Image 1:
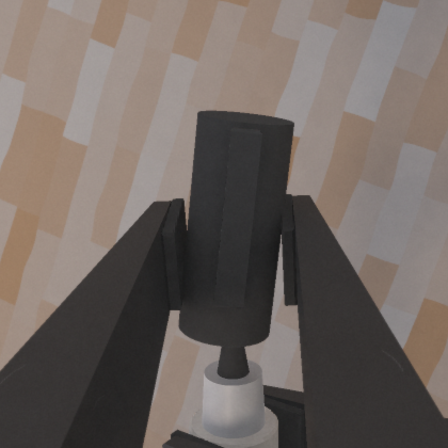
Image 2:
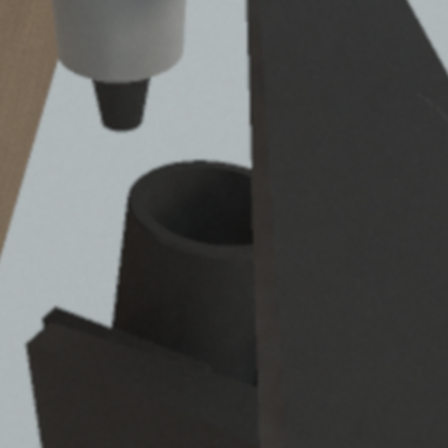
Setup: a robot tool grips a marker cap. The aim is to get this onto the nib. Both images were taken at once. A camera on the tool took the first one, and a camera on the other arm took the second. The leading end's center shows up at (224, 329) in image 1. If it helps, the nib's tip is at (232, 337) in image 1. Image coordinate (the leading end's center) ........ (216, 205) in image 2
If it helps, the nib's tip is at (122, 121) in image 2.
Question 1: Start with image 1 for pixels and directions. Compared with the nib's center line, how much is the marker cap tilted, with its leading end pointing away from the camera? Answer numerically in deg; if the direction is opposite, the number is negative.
-4
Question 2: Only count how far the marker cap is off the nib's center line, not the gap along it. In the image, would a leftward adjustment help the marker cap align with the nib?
No
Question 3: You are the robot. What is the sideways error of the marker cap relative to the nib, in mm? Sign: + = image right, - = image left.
-1.8 mm
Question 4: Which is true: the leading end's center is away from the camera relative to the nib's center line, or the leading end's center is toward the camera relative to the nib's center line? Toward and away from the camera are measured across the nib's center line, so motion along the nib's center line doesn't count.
Toward
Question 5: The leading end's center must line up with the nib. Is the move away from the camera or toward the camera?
Away
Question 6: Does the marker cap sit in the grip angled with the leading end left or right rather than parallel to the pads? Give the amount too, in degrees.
9 degrees left
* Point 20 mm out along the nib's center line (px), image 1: (231, 250)
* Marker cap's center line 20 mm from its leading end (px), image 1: (234, 234)
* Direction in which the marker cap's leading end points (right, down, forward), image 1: [-0.11, 0.97, 0.23]
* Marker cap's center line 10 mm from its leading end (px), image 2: (205, 288)
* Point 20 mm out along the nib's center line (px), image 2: (125, 282)
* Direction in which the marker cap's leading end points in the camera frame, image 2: [0.12, -0.94, -0.31]
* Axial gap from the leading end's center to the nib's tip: 6.8 mm
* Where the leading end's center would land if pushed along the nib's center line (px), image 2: (216, 147)
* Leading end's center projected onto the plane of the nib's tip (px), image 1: (224, 360)
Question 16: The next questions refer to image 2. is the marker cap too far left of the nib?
no
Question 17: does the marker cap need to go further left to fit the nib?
yes
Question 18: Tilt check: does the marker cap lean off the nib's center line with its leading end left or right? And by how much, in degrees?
7 degrees right
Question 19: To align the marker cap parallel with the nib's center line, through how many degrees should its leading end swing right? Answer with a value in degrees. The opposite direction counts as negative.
-7
